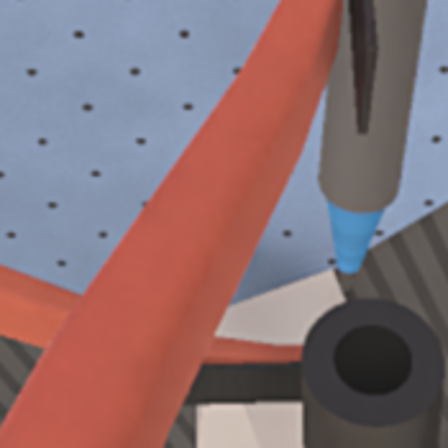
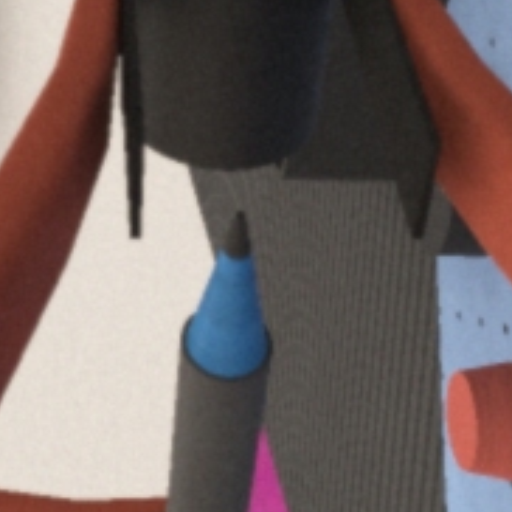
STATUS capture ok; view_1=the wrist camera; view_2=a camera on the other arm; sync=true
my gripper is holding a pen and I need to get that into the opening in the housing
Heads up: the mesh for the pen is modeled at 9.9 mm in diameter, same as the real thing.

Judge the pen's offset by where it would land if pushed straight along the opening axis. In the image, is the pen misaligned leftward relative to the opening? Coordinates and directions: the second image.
No

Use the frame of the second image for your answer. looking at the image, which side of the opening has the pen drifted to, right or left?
right

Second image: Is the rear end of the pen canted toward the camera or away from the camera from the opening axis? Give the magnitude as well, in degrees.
Away, 4°

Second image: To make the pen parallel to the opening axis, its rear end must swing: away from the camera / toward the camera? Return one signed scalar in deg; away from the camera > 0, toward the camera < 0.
-4

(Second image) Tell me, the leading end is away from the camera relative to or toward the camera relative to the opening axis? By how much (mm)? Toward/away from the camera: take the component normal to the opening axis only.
Toward, 3 mm

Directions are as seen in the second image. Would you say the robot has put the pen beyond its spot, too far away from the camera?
No

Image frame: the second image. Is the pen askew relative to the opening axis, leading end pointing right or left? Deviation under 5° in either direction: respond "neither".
neither
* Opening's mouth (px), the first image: [372, 359]
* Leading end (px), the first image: [345, 288]
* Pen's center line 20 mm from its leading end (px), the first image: [358, 181]
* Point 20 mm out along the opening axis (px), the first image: [375, 260]
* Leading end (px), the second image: [240, 215]
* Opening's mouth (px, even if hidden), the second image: [217, 102]
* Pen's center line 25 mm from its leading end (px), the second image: [223, 370]
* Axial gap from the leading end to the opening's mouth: 11 mm
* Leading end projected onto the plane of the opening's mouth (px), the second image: [249, 126]
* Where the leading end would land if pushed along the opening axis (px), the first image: [344, 342]
